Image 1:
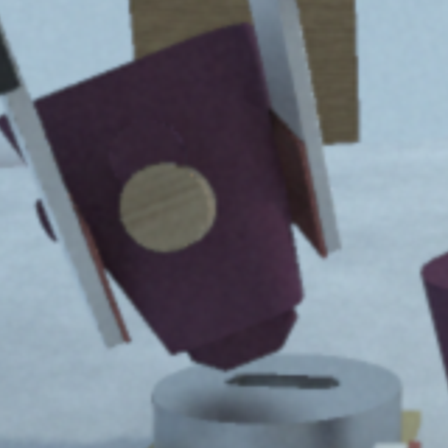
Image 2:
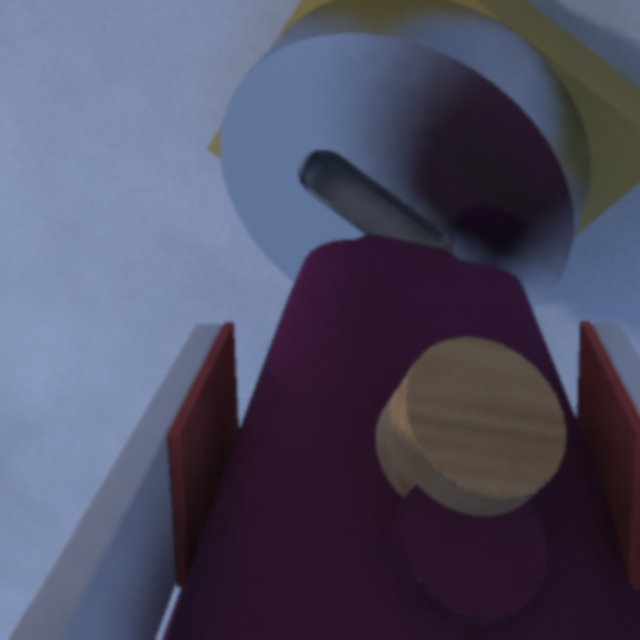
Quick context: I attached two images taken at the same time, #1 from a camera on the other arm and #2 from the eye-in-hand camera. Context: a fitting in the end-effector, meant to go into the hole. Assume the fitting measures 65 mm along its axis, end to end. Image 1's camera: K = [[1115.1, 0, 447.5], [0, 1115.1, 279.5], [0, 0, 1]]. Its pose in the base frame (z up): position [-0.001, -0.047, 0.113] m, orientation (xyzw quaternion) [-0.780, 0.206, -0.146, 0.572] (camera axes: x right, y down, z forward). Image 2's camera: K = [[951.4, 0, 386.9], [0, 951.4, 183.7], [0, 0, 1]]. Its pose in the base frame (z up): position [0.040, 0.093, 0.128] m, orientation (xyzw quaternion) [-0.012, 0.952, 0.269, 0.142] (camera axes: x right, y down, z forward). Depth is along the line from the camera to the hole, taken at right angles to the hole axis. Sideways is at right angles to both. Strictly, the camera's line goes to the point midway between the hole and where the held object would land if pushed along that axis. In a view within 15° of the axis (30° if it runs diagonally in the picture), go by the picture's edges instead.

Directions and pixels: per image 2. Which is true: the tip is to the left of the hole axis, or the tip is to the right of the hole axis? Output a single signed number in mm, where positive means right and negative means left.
5.9

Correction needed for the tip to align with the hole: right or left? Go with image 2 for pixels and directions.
left

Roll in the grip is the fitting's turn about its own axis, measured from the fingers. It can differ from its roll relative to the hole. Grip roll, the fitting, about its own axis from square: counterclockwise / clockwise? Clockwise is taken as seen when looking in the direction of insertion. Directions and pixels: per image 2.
clockwise

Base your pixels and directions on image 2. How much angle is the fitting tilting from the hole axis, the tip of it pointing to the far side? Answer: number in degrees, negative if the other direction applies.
-4

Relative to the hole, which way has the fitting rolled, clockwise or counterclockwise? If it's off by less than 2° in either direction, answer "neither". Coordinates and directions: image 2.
counterclockwise

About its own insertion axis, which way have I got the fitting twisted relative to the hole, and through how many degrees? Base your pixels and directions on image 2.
Counterclockwise, through 12 degrees.
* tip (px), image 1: [253, 359]
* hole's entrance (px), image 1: [282, 381]
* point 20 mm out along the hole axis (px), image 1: [280, 291]
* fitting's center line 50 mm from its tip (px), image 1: [160, 141]
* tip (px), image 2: [403, 250]
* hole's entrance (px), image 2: [376, 213]
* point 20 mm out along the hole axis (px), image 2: [322, 306]
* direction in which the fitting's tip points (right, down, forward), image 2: [0.01, -0.75, 0.66]
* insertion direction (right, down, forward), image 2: [0.34, -0.58, 0.74]
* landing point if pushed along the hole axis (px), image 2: [415, 227]
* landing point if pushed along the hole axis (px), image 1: [254, 382]

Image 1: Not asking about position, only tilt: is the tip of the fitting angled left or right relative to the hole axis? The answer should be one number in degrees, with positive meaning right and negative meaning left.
21

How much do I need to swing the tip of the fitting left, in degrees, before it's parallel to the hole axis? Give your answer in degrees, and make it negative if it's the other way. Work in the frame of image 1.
21
